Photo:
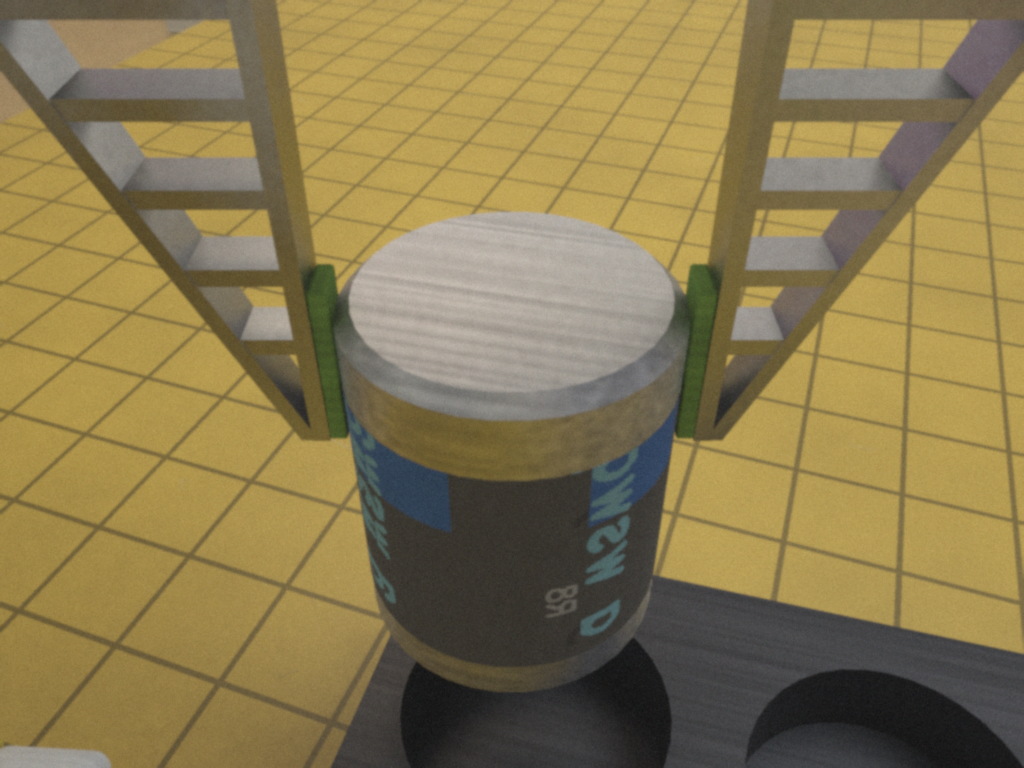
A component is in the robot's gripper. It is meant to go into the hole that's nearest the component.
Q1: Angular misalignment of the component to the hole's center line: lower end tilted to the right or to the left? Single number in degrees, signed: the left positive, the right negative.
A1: 0

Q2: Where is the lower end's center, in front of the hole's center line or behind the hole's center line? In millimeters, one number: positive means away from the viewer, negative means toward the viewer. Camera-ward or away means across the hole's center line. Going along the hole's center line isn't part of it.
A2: 9.4

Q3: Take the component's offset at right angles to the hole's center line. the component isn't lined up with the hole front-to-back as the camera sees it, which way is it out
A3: back, away from the camera

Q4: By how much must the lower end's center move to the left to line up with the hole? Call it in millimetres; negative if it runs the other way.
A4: -3.8

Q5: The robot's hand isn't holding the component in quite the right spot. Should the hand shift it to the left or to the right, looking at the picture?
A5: It should shift it to the right.
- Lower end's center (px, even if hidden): (512,577)
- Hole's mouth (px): (535,707)
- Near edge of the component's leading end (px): (509,687)
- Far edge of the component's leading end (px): (514,489)
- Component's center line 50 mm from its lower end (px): (511,303)
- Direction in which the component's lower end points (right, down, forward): [0.00, 0.78, 0.63]
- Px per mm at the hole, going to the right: 6.4
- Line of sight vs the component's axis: 39°
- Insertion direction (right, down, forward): [0.00, 0.78, 0.63]
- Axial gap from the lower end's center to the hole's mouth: 20.0 mm
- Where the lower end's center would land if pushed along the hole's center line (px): (512,655)
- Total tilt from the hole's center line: 0°
